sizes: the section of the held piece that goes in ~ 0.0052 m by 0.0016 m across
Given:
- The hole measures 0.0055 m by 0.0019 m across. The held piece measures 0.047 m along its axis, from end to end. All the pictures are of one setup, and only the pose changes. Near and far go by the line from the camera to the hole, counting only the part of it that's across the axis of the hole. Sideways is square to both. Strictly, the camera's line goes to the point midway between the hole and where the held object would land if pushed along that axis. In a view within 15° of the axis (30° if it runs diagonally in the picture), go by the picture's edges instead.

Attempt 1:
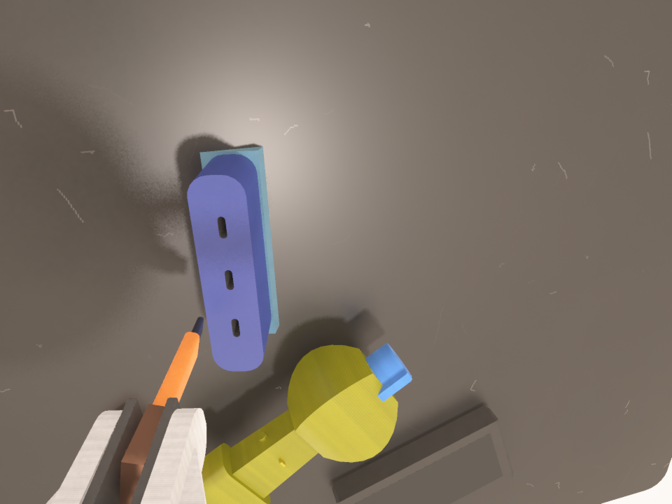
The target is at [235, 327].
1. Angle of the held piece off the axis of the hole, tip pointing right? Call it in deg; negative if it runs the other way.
0
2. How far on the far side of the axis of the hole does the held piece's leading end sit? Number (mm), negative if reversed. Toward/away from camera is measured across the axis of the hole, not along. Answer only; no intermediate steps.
-1.3
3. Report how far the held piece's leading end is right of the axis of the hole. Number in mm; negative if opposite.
-8.5
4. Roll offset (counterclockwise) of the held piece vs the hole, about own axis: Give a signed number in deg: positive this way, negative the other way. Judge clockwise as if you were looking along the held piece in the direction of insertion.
-14
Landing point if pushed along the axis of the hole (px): [205, 313]
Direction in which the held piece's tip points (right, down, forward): [0.00, -0.43, 0.90]

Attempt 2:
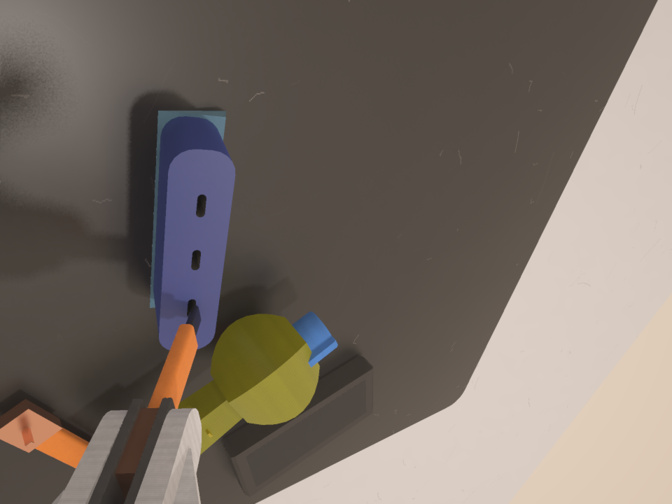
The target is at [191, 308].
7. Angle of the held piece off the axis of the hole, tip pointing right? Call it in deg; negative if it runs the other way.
20
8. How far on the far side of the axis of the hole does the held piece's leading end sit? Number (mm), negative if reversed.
1.5
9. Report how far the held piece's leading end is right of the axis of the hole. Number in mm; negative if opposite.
1.0
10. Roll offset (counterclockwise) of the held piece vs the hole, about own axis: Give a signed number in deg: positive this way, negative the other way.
14
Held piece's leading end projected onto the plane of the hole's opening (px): [196, 311]
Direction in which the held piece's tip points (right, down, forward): [-0.01, -0.52, 0.85]

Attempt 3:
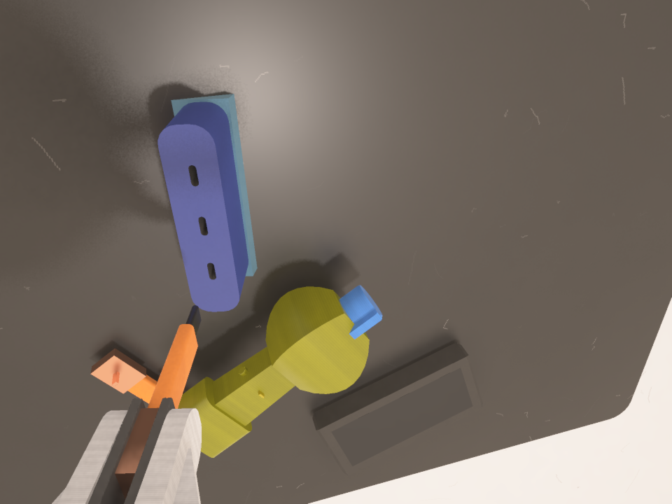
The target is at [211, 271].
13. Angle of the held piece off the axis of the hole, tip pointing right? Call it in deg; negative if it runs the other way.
0
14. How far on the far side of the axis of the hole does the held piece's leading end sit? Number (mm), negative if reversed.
0.0
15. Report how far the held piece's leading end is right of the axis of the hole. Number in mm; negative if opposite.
0.0
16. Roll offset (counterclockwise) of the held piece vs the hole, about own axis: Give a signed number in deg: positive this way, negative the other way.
0
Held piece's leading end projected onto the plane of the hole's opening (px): [211, 271]
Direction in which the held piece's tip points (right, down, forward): [-0.01, -0.52, 0.85]

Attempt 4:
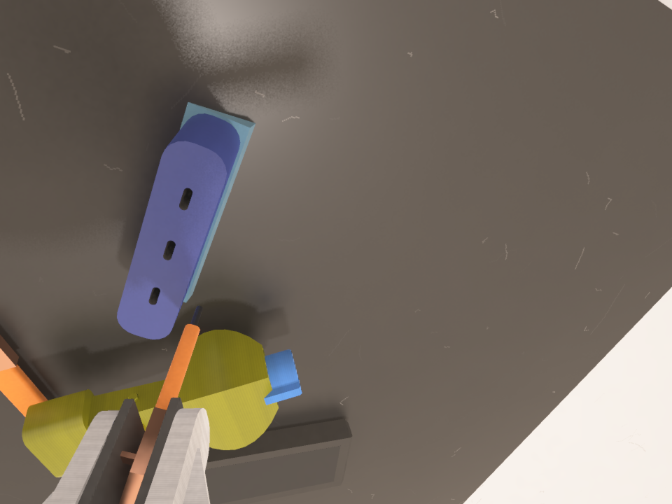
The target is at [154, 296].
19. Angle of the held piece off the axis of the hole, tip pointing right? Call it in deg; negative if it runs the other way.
0
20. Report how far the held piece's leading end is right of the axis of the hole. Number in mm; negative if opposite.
10.8
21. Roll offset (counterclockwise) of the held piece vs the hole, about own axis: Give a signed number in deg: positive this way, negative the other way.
1
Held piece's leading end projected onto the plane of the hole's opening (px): [198, 310]
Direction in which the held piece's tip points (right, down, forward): [-0.01, -0.52, 0.85]

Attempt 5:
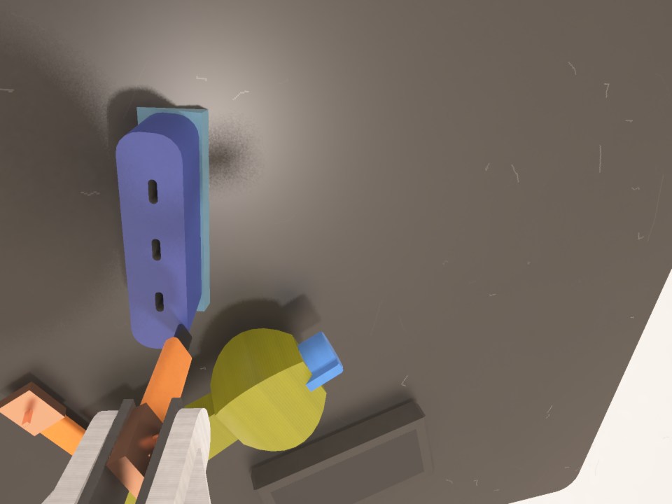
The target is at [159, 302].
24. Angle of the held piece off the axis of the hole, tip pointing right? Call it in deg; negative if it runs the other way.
0
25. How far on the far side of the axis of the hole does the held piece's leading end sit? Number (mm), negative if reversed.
5.5
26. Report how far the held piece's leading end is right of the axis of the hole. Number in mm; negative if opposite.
8.2
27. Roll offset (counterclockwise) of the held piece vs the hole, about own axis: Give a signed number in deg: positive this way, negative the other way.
31
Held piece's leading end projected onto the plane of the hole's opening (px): [185, 331]
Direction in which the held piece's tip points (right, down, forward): [-0.10, -0.37, 0.92]

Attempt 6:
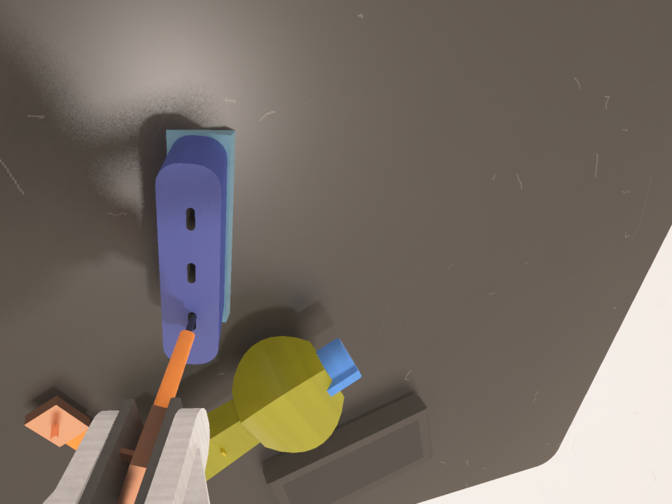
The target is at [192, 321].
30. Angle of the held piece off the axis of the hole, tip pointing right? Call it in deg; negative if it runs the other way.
4
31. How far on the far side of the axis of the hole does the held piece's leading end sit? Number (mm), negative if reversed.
0.0
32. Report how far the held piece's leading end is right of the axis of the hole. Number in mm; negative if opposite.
0.0
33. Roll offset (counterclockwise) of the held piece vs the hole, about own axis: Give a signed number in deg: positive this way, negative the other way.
-15
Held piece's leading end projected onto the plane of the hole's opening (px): [192, 321]
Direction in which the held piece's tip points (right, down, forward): [-0.05, -0.45, 0.89]

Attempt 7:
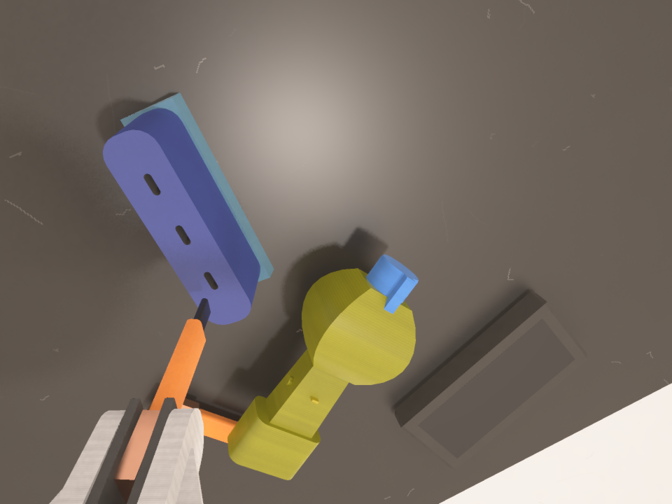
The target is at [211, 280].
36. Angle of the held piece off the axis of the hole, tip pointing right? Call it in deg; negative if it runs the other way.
0
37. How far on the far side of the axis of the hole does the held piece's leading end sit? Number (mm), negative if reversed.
1.0
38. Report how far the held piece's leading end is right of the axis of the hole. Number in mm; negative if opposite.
1.1
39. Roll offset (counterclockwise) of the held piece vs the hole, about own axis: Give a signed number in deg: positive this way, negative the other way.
-20
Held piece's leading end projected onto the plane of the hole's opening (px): [214, 285]
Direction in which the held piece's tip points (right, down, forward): [0.06, -0.59, 0.81]

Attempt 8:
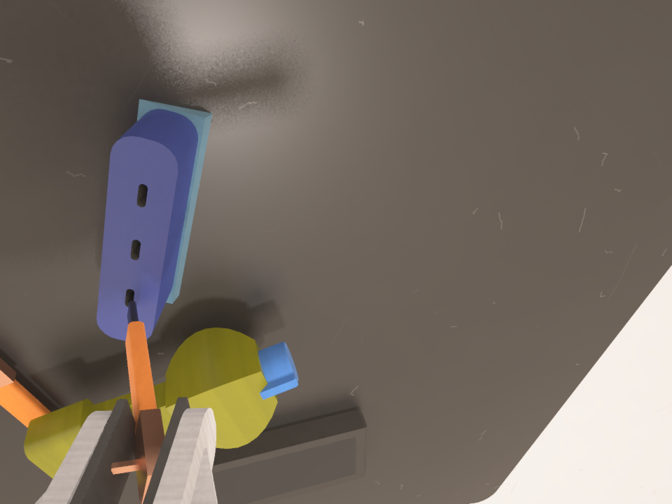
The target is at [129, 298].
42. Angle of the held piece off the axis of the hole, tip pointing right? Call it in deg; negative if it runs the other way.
-21
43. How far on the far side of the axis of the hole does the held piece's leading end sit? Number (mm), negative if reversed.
0.4
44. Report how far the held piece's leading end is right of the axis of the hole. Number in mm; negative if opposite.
1.5
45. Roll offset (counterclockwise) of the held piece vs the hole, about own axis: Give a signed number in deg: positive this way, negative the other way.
-1
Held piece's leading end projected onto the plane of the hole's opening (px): [135, 302]
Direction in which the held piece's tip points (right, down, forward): [-0.38, -0.57, 0.73]
